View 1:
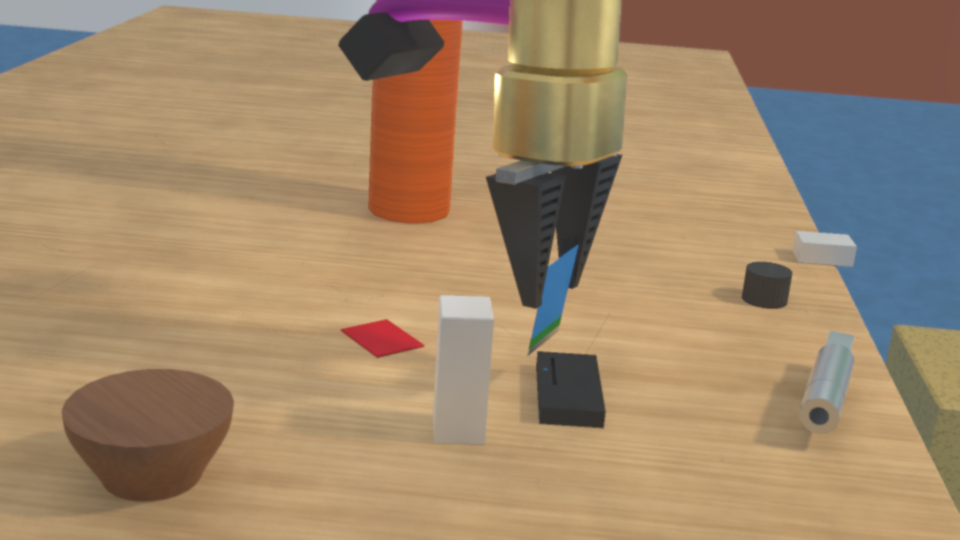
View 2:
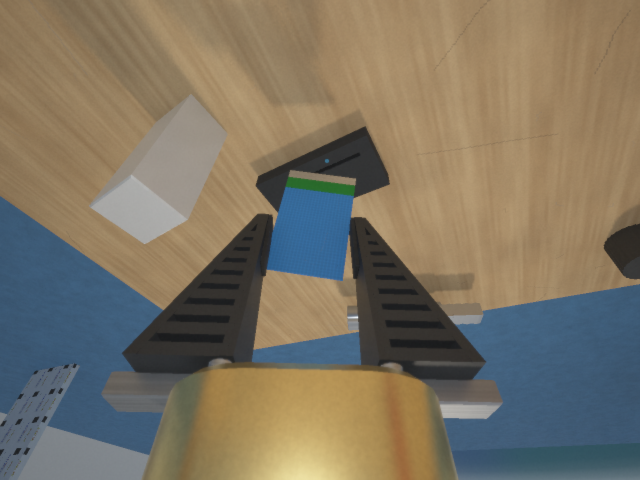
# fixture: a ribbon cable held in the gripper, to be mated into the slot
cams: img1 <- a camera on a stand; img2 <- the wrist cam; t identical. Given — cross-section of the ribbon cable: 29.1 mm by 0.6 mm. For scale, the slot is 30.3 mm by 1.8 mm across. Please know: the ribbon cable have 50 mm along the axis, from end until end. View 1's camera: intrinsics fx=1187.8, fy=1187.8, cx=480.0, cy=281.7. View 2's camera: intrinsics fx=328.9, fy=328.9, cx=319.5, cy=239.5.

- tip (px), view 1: [542, 343]
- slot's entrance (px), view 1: [553, 370]
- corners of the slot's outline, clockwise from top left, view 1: [550, 357], [554, 357], [556, 384], [552, 384]
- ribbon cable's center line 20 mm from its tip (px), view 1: [550, 309]
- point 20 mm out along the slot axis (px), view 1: [557, 333]
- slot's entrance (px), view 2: [330, 166]
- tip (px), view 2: [322, 174]
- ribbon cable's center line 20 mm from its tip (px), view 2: [315, 210]
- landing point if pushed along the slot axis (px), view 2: [324, 156]
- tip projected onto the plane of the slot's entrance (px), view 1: [540, 369]
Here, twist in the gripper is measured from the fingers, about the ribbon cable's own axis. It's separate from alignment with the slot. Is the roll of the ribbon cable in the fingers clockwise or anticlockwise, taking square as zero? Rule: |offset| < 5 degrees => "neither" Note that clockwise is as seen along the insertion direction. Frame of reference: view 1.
neither
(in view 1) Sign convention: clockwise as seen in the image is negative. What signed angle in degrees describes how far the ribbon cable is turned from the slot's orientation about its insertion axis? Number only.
-31
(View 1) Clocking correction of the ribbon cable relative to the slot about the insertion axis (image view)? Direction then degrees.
CCW 31 deg
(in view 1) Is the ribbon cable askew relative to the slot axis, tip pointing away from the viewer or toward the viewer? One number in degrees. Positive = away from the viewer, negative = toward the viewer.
10
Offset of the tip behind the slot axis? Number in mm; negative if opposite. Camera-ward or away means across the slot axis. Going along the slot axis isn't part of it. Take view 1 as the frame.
-0.7
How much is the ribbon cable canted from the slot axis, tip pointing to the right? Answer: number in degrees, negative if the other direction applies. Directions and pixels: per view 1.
-6
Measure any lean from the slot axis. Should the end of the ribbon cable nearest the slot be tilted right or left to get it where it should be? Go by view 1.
right
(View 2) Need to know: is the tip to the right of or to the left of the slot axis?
left
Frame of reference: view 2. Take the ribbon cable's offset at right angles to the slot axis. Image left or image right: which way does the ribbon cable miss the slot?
Image left
